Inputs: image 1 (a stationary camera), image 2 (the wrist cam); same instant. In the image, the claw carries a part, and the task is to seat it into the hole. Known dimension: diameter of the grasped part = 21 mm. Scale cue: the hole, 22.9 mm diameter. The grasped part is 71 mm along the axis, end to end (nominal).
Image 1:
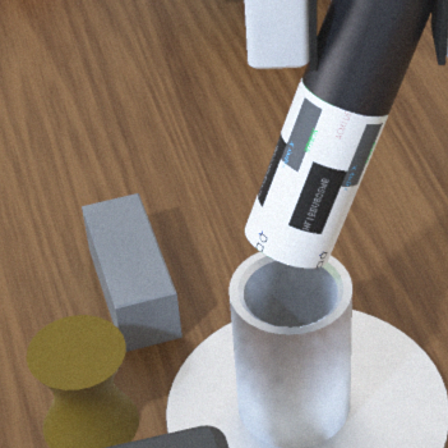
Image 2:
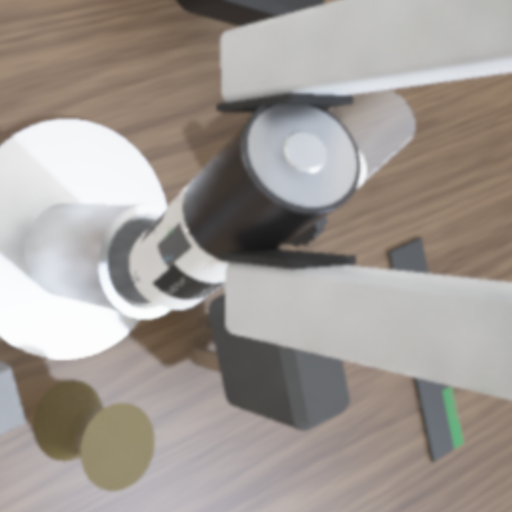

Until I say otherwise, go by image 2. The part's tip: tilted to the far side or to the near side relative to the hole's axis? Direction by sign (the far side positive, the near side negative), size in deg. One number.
19.8
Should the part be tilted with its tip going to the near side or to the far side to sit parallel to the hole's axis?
near side
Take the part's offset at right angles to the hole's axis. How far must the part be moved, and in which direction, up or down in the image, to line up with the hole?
1 mm up
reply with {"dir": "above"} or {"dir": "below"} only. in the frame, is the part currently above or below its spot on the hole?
{"dir": "below"}
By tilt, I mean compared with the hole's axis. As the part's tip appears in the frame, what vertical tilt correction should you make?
Tip tilted up
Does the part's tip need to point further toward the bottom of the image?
No
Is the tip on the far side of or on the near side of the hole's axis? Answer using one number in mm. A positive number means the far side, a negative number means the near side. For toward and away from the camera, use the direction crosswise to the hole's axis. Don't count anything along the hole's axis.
-2
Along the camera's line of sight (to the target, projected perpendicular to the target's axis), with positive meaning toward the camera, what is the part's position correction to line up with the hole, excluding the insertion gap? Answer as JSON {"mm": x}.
{"mm": -2}
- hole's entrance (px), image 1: (290, 288)
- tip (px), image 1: (286, 244)
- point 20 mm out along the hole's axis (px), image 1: (288, 228)
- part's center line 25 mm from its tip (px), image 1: (323, 151)
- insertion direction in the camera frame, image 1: [0.03, 0.68, 0.73]
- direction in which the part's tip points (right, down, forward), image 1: [-0.33, 0.82, 0.47]
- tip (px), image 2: (170, 268)
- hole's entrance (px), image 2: (147, 261)
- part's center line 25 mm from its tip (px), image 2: (206, 236)
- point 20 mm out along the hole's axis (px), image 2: (195, 267)
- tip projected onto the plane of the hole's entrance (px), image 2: (141, 263)
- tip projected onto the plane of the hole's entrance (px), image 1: (287, 282)
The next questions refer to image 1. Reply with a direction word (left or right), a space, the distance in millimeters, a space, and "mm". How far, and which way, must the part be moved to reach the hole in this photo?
right 1 mm
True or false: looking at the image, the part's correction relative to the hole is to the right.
True
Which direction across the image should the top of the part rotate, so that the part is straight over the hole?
Left
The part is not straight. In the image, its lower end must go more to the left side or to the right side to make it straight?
right
